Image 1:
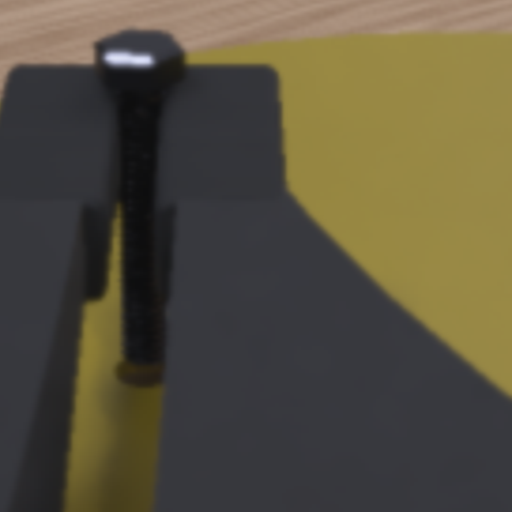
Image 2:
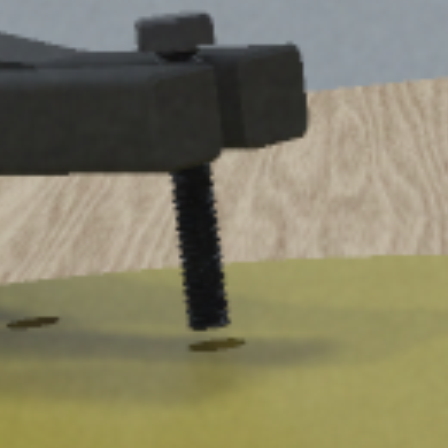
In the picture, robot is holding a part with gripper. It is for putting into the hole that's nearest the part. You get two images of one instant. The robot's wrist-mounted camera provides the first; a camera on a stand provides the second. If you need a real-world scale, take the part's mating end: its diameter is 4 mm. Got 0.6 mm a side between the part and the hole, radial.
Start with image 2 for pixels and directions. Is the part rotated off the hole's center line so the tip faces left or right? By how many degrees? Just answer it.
0°
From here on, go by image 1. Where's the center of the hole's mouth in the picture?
(146, 370)
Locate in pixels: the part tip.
(145, 356)
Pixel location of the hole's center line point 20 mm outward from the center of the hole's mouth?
(142, 145)
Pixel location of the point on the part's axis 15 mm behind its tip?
(142, 187)
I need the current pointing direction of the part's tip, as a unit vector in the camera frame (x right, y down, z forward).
[0.00, 0.92, 0.40]
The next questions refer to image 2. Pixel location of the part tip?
(209, 326)
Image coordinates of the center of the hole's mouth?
(216, 344)
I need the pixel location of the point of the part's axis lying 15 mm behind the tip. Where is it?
(189, 155)
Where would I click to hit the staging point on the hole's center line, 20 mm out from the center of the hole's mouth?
(189, 117)
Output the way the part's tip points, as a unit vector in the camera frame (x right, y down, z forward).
[0.10, 0.96, 0.26]
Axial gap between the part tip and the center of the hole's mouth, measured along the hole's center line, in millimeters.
1.7 mm
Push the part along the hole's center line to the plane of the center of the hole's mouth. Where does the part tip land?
(211, 344)
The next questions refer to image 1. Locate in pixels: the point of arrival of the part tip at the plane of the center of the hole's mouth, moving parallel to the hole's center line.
(146, 374)
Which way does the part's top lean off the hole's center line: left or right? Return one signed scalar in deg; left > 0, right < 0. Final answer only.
0
